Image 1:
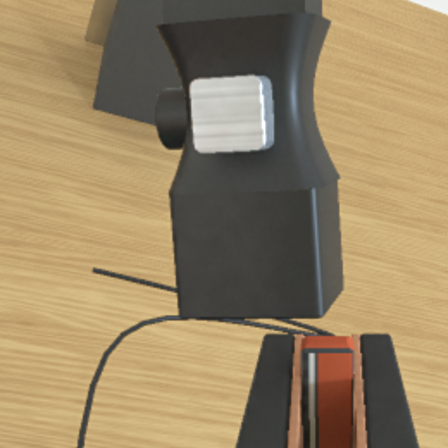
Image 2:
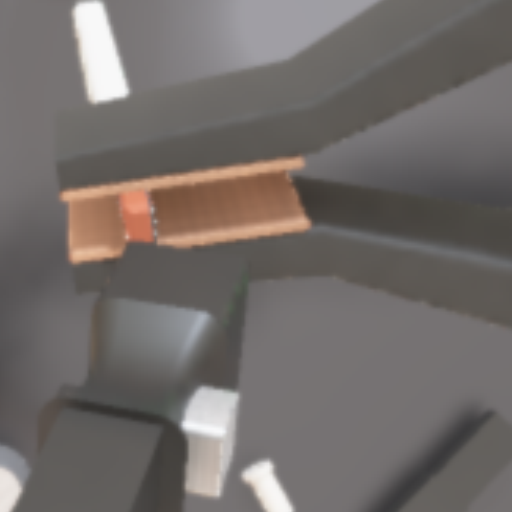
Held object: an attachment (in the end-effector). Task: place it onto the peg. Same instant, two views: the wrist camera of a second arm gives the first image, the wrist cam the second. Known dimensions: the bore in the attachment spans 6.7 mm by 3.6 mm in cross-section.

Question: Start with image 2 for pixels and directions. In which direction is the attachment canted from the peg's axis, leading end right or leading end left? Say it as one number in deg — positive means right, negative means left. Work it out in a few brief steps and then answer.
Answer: Leading end at [183, 313]
30 mm back along its center line: [111, 483]
If it were straight, that would be at [224, 459]
The difference has a component of 116.3 px left
At about 11.72 px/mm, that's 116.3 / 11.72 = 9.9 mm
Its tail end leans asin(9.9 / 30) = 19° that way, so its leading end points right
So: 19
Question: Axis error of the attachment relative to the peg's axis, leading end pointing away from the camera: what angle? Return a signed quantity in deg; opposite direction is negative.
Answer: -1
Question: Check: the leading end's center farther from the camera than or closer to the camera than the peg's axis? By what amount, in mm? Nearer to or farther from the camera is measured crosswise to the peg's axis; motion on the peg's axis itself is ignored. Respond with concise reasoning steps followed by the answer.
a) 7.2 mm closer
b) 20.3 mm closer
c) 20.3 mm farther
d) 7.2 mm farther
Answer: Image 2: leading end at [183, 313], peg at [141, 233]
Image 1: leading end at [265, 304], peg at [327, 339]
Let g be the gap along the axis, d the offset away from image 2's camera, and s the offset to the right in image 2
s ≈ 2.0 mm
In image 2 it looks 9.2 mm out along the axis: 0.37 g + 0.93 d - 0.02 s = 9.2
In image 1 it looks 3.9 mm out along the axis: 0.81 g - 0.07 d - 0.58 s = 3.9
Solving: g = 6.9 mm, d = 7.2 mm
So: d
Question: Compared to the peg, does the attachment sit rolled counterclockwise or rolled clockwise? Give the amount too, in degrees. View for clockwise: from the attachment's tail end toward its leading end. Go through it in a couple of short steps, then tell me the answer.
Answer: Across its leading end, its midline runs from [123, 303] to [244, 323]
Matched to the peg, that would run from [123, 313] to [244, 313]
So it's rolled about 11° clockwise
So: clockwise, 11°
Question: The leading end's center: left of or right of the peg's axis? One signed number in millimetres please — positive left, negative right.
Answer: -2.0
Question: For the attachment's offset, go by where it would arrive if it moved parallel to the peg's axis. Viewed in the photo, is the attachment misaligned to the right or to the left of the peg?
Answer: Right
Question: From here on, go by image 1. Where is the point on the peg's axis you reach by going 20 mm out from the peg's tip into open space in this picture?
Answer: [327, 185]
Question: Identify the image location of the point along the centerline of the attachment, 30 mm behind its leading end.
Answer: [246, 30]
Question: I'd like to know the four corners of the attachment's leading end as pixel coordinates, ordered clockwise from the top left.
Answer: [175, 320], [216, 291], [345, 289], [323, 319]
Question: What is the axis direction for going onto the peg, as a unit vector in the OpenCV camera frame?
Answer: [0.00, 0.91, 0.41]
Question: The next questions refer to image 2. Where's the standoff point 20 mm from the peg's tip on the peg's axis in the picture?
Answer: [161, 310]
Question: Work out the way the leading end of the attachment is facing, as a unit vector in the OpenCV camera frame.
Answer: [0.32, -0.48, 0.82]
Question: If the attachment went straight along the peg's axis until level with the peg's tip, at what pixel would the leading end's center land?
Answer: [176, 287]
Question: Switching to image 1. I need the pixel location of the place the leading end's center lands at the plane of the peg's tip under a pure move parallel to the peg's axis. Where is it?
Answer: [267, 354]
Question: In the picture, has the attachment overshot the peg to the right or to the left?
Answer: It has overshot to the left.
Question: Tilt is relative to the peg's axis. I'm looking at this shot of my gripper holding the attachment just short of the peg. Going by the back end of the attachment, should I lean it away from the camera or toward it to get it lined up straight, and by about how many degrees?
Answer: Toward the camera, 19°
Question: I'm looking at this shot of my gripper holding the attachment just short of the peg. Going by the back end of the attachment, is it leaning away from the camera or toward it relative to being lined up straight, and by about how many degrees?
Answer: Away from the camera, 19°
